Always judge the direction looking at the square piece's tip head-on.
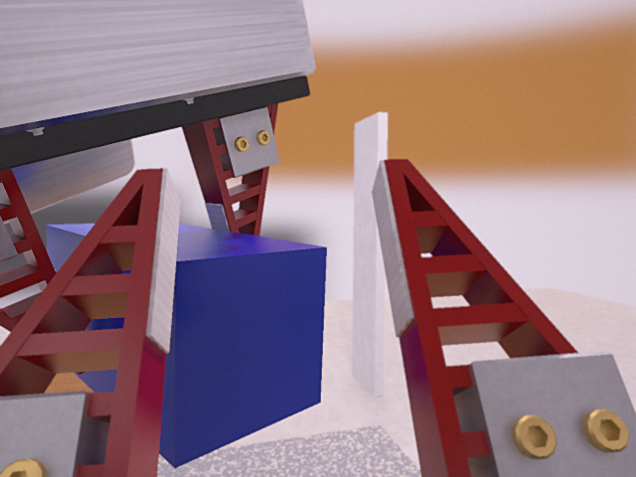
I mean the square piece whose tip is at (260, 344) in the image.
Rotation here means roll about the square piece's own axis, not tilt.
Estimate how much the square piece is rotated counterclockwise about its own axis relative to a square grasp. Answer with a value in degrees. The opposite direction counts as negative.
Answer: -19
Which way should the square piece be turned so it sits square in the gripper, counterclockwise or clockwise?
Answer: counterclockwise
